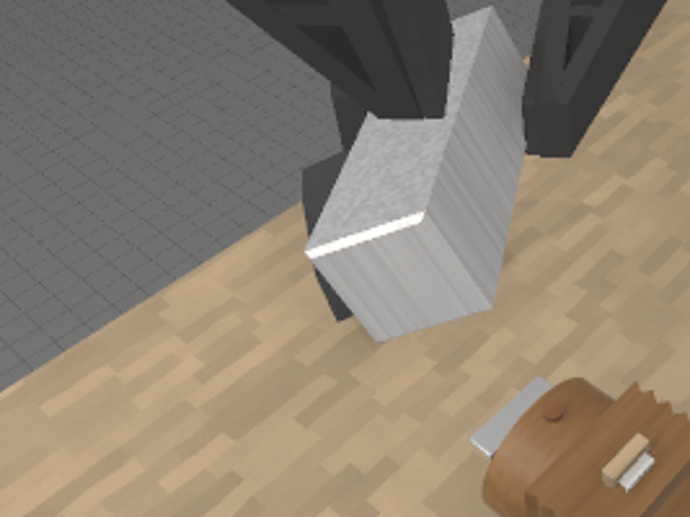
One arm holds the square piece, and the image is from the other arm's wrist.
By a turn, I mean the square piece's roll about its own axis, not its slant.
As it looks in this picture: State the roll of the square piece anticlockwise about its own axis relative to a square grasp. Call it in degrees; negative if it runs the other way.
24.0

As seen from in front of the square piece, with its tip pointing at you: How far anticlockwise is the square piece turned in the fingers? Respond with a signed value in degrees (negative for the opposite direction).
24.0
